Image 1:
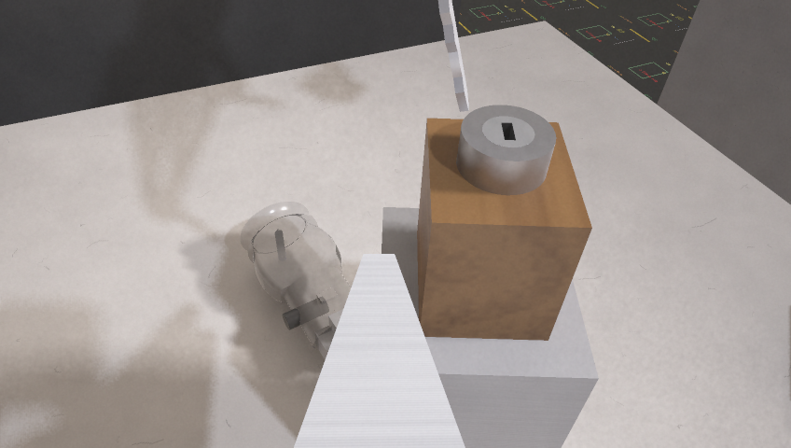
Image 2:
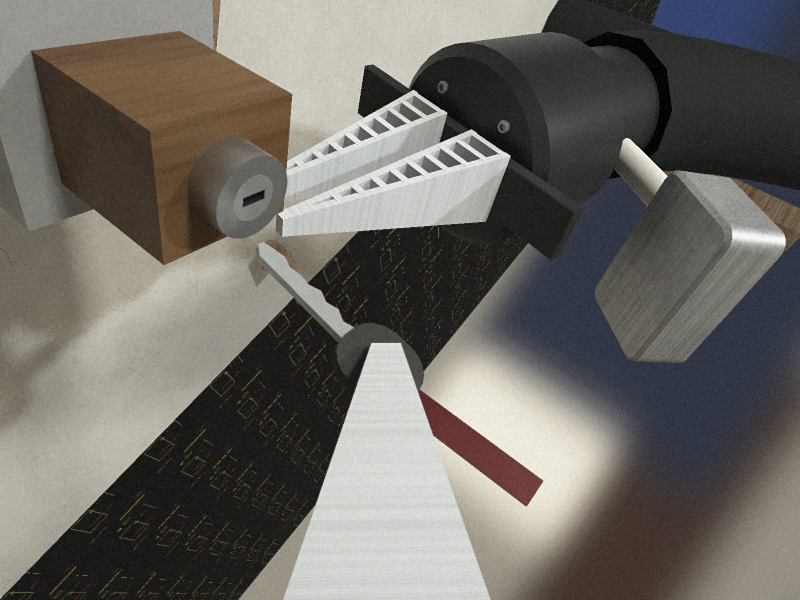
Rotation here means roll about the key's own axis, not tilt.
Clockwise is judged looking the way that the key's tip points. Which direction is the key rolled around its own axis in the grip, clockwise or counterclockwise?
Clockwise
